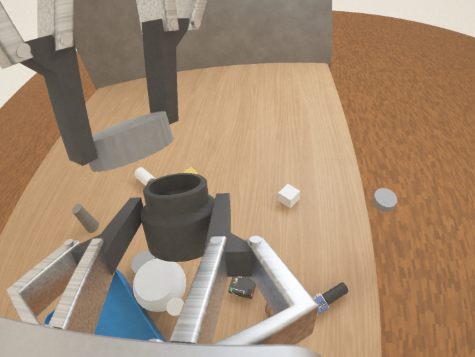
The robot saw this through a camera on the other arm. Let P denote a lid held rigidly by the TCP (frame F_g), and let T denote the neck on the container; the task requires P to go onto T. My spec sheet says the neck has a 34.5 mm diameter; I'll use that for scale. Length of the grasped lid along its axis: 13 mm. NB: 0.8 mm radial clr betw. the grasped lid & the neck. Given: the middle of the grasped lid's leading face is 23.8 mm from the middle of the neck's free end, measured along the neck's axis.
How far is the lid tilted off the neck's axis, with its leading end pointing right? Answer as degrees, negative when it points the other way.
8
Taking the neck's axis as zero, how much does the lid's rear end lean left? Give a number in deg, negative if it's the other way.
8
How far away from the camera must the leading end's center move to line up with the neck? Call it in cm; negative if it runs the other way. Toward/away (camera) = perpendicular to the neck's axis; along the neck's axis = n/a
1.19
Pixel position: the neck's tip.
(174, 183)
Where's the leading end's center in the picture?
(131, 152)
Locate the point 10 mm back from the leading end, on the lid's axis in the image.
(124, 132)
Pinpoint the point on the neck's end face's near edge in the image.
(178, 195)
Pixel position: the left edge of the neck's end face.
(143, 189)
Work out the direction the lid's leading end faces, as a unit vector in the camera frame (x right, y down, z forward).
[0.20, 0.82, 0.54]
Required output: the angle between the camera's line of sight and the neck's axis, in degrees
69 degrees
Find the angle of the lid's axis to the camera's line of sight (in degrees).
78 degrees
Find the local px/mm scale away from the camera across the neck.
0.7
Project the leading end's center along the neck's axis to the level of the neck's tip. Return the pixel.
(141, 199)
